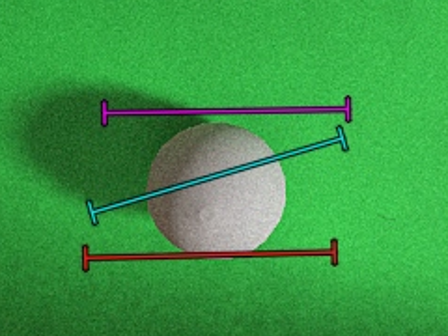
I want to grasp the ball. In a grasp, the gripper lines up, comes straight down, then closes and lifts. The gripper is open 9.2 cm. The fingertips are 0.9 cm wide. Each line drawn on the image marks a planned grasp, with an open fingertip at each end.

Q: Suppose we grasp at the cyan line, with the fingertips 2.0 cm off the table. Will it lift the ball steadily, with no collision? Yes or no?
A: Yes
